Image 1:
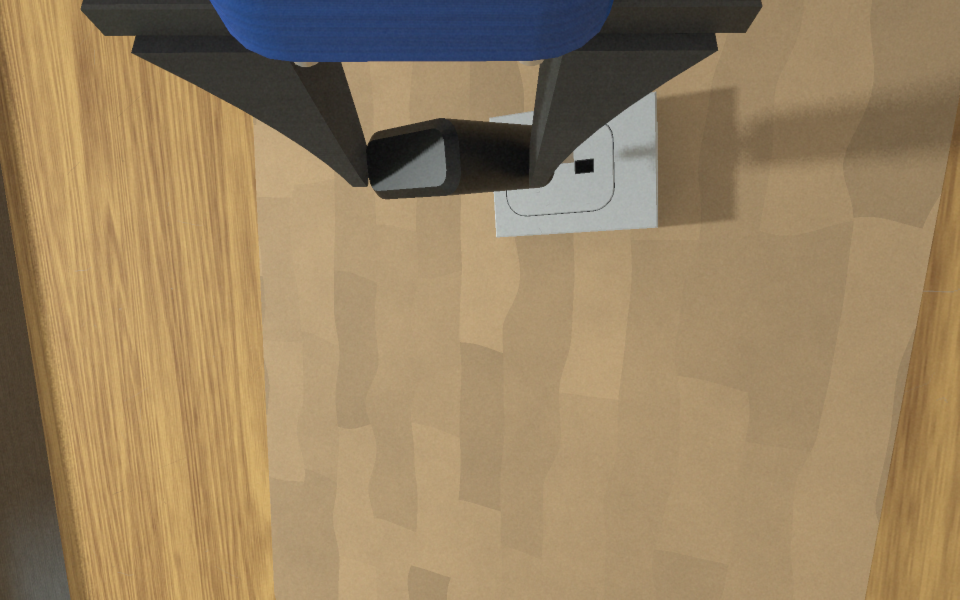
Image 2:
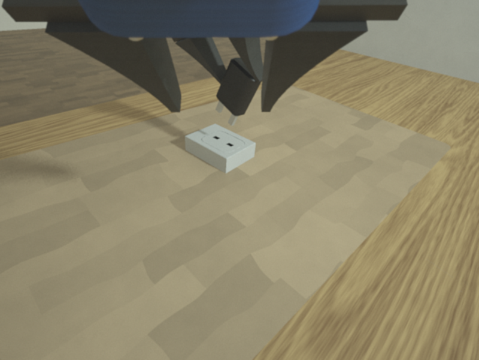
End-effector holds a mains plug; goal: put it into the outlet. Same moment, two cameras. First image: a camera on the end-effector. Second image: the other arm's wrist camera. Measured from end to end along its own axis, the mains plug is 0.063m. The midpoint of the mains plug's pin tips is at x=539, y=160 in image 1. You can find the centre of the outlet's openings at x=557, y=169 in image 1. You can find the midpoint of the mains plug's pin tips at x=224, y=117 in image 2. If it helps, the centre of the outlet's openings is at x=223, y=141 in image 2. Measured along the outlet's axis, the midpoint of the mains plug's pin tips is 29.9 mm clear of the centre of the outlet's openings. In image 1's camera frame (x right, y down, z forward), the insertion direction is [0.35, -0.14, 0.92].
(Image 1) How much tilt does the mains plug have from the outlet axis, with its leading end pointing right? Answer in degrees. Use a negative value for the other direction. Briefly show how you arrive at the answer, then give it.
Leading end at x=539, y=160
50 mm back along its center line: x=438, y=161
If it were straight, that would be at x=493, y=136
The difference has a component of 59.9 px left
At about 3.42 px/mm, that's 59.9 / 3.42 = 17.5 mm
Its rear end leans asin(17.5 / 50) = 20° that way, so its leading end points right
=> +20
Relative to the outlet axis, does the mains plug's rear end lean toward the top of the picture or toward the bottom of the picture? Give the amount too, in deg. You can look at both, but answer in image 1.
6° down
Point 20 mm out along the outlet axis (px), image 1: x=546, y=163
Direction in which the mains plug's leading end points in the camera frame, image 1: [0.66, -0.22, 0.72]
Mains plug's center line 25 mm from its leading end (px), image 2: x=232, y=99
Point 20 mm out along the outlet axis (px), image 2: x=223, y=125
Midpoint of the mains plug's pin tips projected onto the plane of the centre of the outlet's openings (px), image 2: x=223, y=141
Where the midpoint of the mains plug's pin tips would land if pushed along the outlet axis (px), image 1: x=556, y=169
